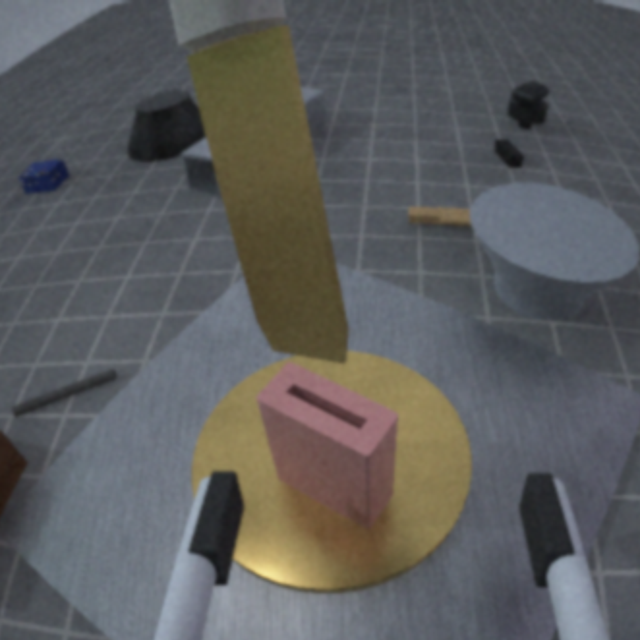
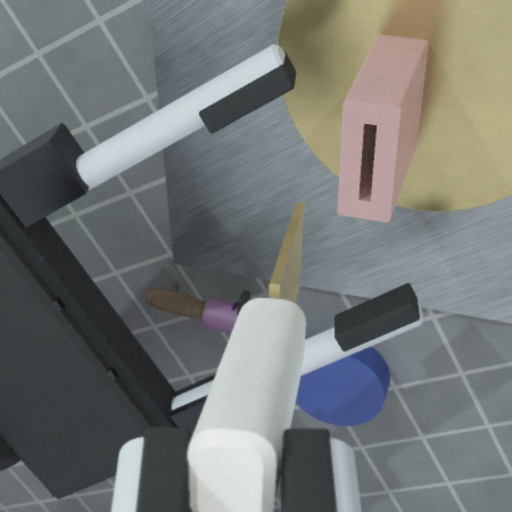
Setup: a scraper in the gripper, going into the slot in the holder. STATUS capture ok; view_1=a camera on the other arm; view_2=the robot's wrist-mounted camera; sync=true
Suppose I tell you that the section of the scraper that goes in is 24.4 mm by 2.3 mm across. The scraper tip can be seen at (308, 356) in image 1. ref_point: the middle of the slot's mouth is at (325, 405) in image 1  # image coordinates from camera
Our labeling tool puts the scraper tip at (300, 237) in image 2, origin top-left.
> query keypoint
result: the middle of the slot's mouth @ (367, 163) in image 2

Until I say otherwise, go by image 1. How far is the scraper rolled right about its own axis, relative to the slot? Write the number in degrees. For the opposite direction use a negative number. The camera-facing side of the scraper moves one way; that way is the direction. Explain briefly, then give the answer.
Across its tip, its midline runs from (274, 350) to (345, 362)
Matched to the slot, that would run from (275, 349) to (344, 363)
So it's rolled about 1° right
So: 1
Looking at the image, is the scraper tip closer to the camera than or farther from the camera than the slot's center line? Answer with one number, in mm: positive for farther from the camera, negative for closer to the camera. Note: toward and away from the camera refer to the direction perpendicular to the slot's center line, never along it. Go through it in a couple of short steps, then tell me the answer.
Image 1: tip at (308, 356), slot at (325, 405)
Image 2: tip at (300, 237), slot at (367, 163)
Let g be the gap along the axis, d the offset away from image 1's camera, and s the offset to the right in image 1
s ≈ -2.9 mm
In image 1 it looks 11.5 mm out along the axis: 0.62 g + 0.78 d + 0.01 s = 11.5
In image 2 it looks 25.9 mm out along the axis: 0.53 g - 0.71 d + 0.46 s = 25.9
Solving: g = 34.5 mm, d = -12.6 mm
So: -12.6
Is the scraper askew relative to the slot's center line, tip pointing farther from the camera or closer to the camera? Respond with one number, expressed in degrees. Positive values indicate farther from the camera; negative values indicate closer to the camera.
-18
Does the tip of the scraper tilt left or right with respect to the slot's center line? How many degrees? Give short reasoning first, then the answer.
Tip at (308, 356)
50 mm back along its center line: (254, 135)
If it were straight, that would be at (285, 152)
The difference has a component of 32.5 px left
At about 5.69 px/mm, that's 32.5 / 5.69 = 5.7 mm
Its rear end leans asin(5.7 / 50) = 7° that way, so its tip points right
So: Right, 7°
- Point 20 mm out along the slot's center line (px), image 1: (320, 358)
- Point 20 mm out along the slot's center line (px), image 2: (352, 198)
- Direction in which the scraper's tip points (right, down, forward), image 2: [0.14, -0.48, 0.87]
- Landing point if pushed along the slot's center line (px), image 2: (329, 175)
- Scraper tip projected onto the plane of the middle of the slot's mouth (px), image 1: (319, 442)
